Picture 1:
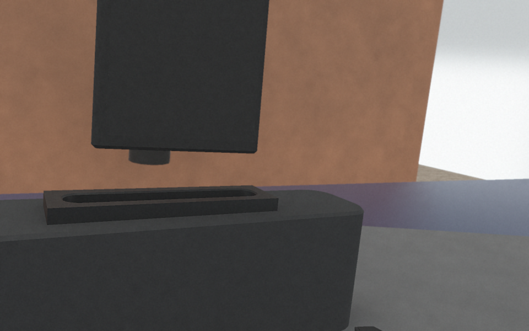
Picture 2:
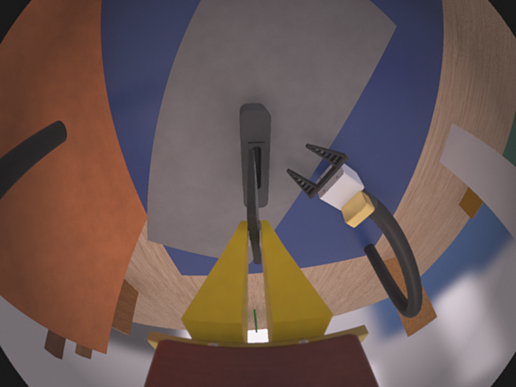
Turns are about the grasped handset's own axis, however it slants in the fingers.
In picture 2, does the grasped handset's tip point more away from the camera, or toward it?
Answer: away
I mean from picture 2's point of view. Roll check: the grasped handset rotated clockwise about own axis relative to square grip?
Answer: no
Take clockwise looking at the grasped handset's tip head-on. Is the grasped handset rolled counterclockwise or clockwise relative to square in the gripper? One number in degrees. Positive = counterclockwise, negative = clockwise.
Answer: -4
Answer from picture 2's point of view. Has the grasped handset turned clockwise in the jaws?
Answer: no
